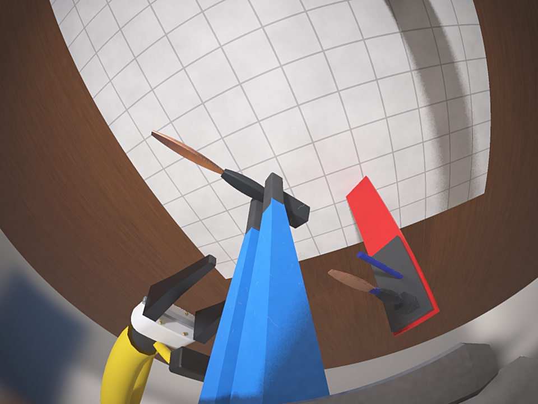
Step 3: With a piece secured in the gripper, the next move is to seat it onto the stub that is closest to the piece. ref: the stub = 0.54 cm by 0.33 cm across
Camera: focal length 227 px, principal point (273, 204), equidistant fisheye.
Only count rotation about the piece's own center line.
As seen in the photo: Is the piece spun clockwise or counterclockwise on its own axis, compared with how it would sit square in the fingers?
Clockwise
